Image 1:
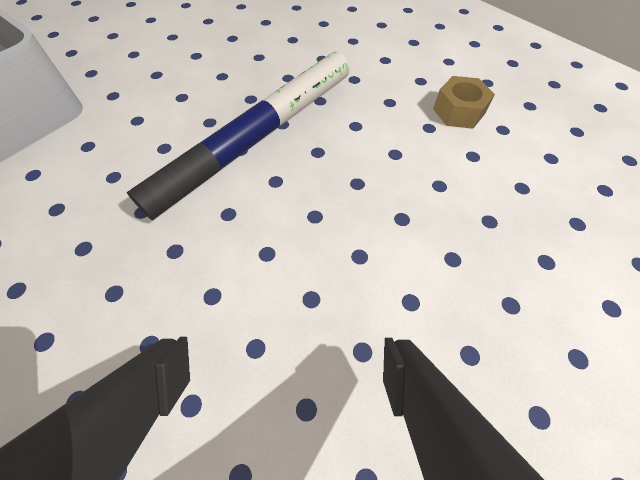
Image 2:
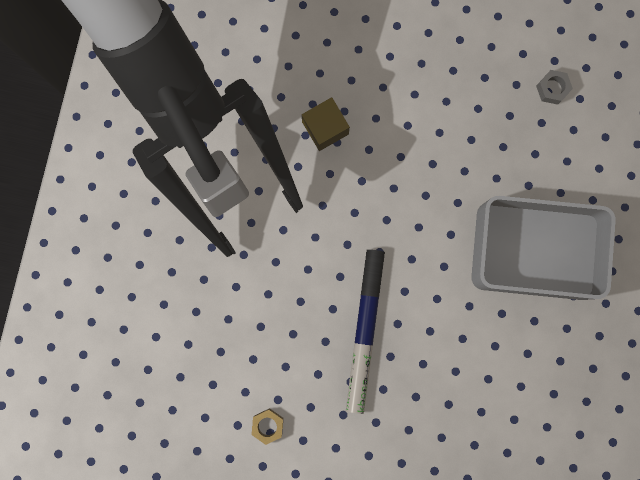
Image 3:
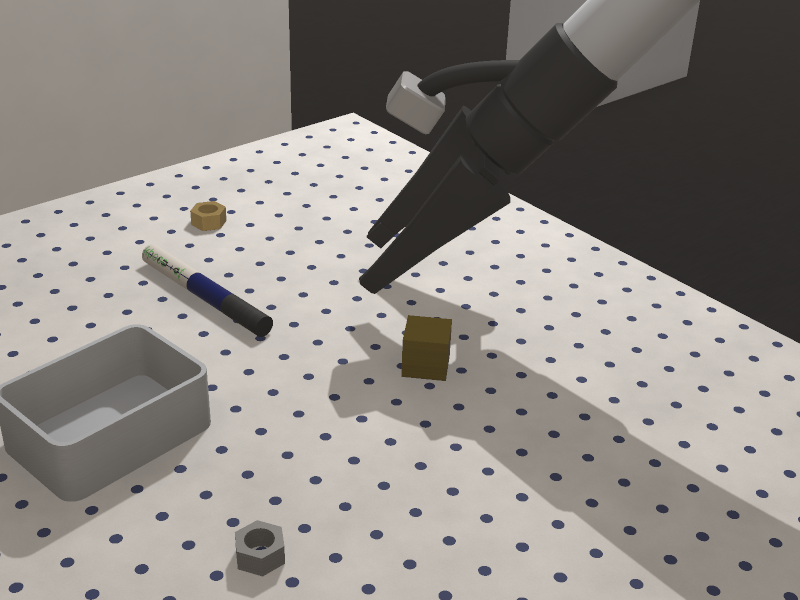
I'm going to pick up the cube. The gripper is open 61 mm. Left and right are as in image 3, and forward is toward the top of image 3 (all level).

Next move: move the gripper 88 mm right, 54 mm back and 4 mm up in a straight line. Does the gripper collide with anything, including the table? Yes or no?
No
